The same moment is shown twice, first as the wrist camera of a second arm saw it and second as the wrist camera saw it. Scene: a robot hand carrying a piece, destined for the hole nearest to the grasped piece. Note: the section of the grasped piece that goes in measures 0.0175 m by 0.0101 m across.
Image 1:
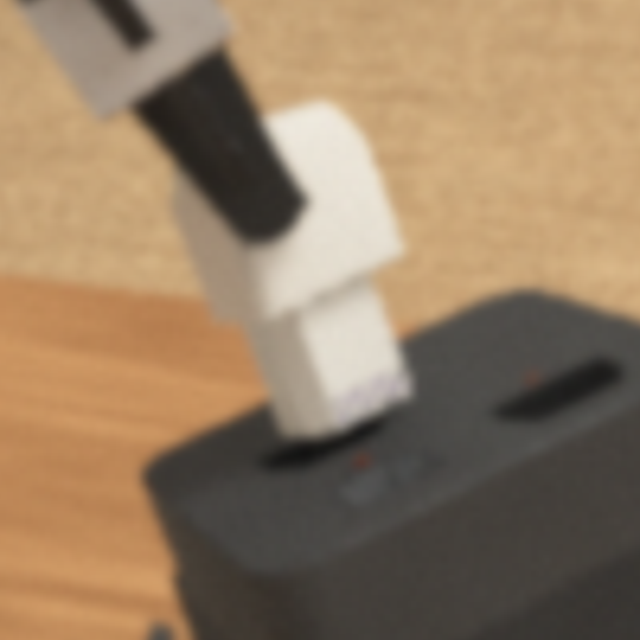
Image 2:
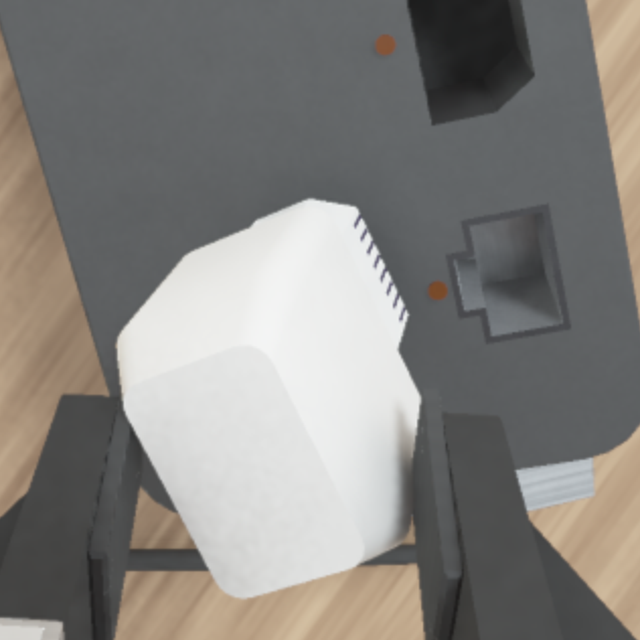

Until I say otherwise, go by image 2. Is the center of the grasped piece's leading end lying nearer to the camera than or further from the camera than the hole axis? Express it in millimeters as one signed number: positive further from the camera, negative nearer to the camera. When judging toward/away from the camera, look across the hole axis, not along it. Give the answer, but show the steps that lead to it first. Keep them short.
Image 2: tip at (337, 277), hole at (325, 310)
Image 1: tip at (355, 409), hole at (327, 441)
Let g be the gap along the axis, d the offset away from image 2's camera, and s the offset to the right in image 2
s ≈ 0.8 mm
In image 2 it looks -3.4 mm out along the axis: 0.38 g + 0.92 d - 0.01 s = -3.4
In image 1 it looks 2.7 mm out along the axis: 0.93 g + 0.02 d - 0.36 s = 2.7
Solving: g = 3.3 mm, d = -5.1 mm
=> -5.1
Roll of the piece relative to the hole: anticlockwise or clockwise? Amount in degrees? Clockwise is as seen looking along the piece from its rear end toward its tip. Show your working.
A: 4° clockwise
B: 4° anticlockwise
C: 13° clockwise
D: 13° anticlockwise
Across its tip, its midline runs from (300, 201) to (373, 351)
Matched to the hole, that would run from (318, 196) to (355, 356)
So it's rolled about 13° anticlockwise
=> D
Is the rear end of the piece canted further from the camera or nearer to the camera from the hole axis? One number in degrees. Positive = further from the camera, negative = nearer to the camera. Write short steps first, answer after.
If it were straight, the piece would be seen about 21° from end-on
It's seen about 23° from end-on
Its rear end leans 23 - 21 = 2° further from the camera, so its tip points nearer to the camera
=> +2
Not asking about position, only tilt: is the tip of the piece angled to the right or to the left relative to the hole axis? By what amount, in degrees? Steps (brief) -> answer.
Tip at (337, 277)
30 mm back along its center line: (272, 413)
If it were straight, that would be at (322, 413)
The difference has a component of 49.7 px to the left
At about 12.79 px/mm, that's 49.7 / 12.79 = 3.9 mm
Its rear end leans asin(3.9 / 30) = 7° that way, so its tip points to the right
=> right, 7°
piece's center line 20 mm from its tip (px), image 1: (303, 270)
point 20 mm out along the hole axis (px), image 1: (278, 307)
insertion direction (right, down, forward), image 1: [0.31, 0.89, 0.34]
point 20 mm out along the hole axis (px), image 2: (314, 394)
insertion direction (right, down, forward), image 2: [0.11, -0.30, 0.95]
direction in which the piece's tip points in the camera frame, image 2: [0.24, -0.30, 0.92]
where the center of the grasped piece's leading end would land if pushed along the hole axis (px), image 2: (338, 266)
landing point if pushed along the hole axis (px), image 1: (363, 431)
